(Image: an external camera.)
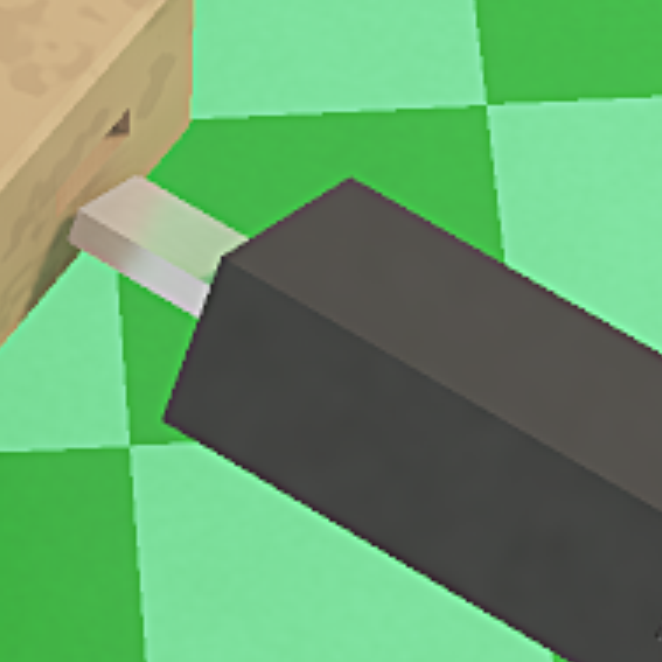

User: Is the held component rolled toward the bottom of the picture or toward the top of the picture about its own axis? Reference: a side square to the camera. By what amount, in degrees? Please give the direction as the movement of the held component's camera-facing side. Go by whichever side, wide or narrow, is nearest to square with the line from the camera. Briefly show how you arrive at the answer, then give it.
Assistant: Across its leading end, its midline runs from [95, 223] to [107, 191]
Square to the camera, that would run from [92, 223] to [111, 190]
So it's rolled about 30° toward the bottom of the picture
Answer: down, 30°
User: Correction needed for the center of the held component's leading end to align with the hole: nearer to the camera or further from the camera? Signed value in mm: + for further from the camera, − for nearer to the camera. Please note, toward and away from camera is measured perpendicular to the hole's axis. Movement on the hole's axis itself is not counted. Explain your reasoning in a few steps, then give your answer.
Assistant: Leading end at [101, 207], hole at [92, 163]
Gap along the axis ≈ 0.5 mm
Pushed straight in, it lands at [91, 201]
Its miss has a component of 18.0 px further from the camera
Scale that way ≈ 8.35 px/mm
Offset = 18.0 / 8.35 = 2.2 mm
Answer: -2.2
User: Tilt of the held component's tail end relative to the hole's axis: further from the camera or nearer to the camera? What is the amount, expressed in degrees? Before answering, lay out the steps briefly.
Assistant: If it were straight, the held component would be seen about 71° from end-on
It's seen about 71° from end-on
Its tail end leans 71 - 71 = 0°
Answer: 0°
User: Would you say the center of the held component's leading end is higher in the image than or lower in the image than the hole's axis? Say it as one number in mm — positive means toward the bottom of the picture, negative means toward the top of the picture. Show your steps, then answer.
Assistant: Leading end at [101, 207], hole at [92, 163]
Gap along the axis ≈ 0.5 mm
Pushed straight in, it lands at [91, 201]
Its miss has a component of 33.4 px toward the bottom of the picture
Scale that way ≈ 25.55 px/mm
Offset = 33.4 / 25.55 = 1.3 mm
Answer: 1.3
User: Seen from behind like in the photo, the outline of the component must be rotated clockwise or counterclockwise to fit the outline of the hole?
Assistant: counterclockwise
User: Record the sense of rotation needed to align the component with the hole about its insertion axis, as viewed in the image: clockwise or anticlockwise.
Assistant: anticlockwise
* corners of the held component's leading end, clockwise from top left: [77, 209], [136, 174], [125, 205], [66, 240]
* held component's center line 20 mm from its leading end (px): [529, 455]
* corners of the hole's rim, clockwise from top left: [129, 107], [129, 133], [55, 219], [55, 193]
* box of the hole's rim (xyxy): [55, 107, 129, 219]
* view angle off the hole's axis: 71°
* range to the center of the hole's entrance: 25.2 cm
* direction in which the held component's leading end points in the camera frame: [-0.82, -0.47, 0.34]
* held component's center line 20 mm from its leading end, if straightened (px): [529, 455]
